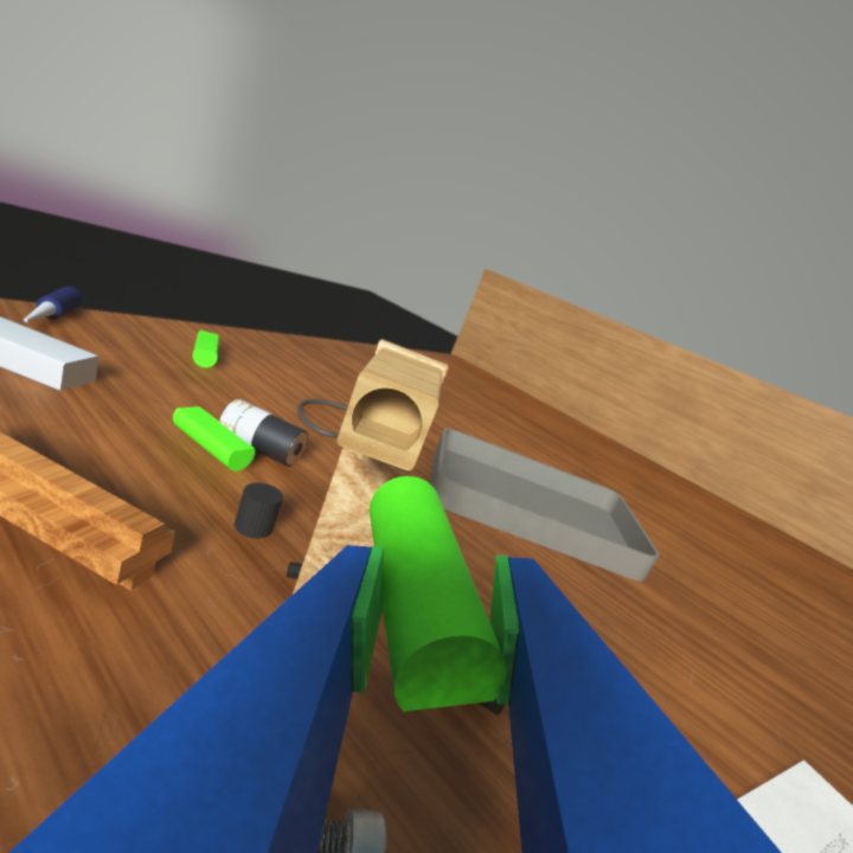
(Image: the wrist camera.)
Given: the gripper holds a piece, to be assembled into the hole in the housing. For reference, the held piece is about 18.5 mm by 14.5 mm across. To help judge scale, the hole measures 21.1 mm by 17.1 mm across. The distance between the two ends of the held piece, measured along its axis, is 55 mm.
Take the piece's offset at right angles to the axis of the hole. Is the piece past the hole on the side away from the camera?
Yes
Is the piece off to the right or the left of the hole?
It's off to the right.
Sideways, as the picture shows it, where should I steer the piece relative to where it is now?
Further left
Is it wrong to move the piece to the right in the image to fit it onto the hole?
Yes
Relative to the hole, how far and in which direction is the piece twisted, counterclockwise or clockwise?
It's twisted 18° counterclockwise.
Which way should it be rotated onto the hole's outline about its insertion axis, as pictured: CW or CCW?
CW
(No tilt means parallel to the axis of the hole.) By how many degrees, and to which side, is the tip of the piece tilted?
13° to the left
